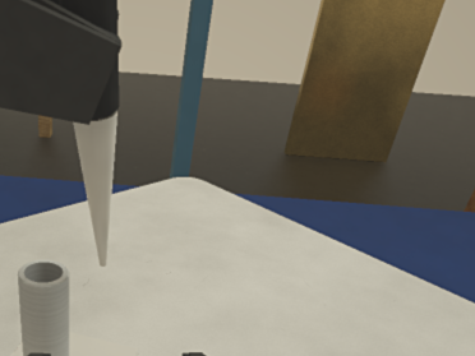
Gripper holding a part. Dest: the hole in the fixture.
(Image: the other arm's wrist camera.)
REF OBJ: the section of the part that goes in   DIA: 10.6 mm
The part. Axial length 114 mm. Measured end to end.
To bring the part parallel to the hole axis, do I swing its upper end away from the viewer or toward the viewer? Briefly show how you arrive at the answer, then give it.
If it were straight, the part would be seen about 59° from end-on
It's seen about 48° from end-on
Its upper end leans 59 - 48 = 11° toward the viewer, so its tip points away from the viewer
Answer: Away
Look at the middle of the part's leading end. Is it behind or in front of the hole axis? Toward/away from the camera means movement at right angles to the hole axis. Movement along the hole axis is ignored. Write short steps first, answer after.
Tip at [103, 264], hole at [43, 272]
Gap along the axis ≈ 3.6 mm
Pushed straight in, it lands at [102, 274]
Its miss has a component of 2.0 px toward the viewer
Scale that way ≈ 1.78 px/mm
Offset = 2.0 / 1.78 = 1.1 mm
Answer: In front
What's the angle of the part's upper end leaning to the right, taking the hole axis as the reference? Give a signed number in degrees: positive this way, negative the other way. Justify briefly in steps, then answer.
Tip at [103, 264]
50 mm back along its center line: [93, 98]
If it were straight, that would be at [111, 84]
The difference has a component of 19.0 px to the left
At about 4.31 px/mm, that's 19.0 / 4.31 = 4.4 mm
Its upper end leans asin(4.4 / 50) = 5° that way, so its tip points to the right
Answer: -5
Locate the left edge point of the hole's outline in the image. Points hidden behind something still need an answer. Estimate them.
[23, 271]
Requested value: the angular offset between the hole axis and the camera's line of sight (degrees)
58
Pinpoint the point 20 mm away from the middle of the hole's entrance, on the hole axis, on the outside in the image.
[41, 210]
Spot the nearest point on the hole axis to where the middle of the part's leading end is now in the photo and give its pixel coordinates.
[43, 261]
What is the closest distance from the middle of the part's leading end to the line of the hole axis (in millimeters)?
17.6
